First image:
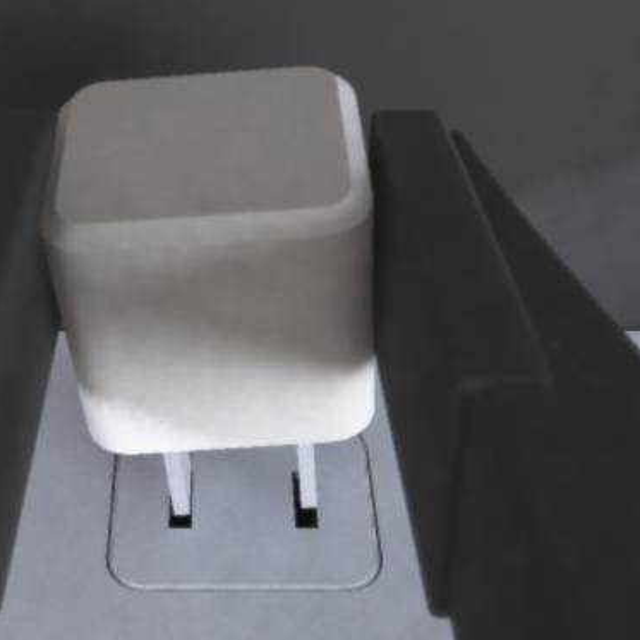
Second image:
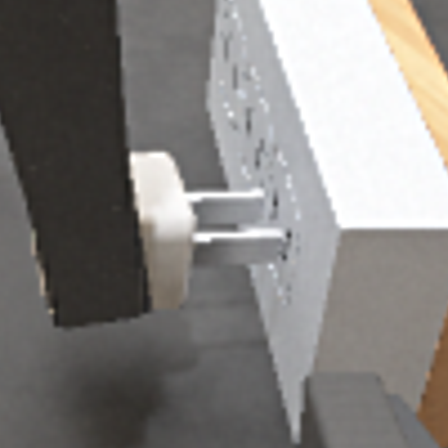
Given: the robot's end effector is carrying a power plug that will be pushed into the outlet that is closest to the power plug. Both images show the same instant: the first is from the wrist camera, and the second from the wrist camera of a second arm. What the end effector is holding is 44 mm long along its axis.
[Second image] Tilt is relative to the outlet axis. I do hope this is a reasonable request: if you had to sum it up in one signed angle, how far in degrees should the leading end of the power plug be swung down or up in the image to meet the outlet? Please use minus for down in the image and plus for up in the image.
-2°
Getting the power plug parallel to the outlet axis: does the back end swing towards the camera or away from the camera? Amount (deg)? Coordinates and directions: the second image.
5° away
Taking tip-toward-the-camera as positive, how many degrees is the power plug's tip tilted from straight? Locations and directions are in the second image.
-5 degrees
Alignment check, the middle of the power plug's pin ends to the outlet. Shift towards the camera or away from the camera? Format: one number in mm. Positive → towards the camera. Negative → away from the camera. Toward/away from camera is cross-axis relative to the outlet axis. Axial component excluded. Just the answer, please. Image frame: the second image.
0
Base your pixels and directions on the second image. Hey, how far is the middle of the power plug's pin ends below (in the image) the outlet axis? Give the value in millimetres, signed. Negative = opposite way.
0
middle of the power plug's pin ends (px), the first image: (245, 487)
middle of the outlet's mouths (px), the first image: (242, 499)
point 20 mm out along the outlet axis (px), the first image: (245, 360)
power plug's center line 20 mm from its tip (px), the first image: (228, 351)
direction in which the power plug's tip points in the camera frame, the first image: [0.09, 0.78, 0.62]
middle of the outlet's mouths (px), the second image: (280, 226)
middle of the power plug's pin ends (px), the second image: (271, 226)
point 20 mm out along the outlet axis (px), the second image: (176, 228)
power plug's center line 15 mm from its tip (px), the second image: (194, 229)
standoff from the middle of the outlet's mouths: 2 mm
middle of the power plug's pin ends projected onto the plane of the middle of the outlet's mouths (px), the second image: (280, 226)
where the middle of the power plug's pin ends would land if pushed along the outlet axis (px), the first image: (245, 498)
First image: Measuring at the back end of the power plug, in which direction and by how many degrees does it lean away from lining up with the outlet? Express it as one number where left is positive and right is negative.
+5°
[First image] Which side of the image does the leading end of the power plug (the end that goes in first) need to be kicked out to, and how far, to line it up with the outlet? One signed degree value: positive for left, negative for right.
5°
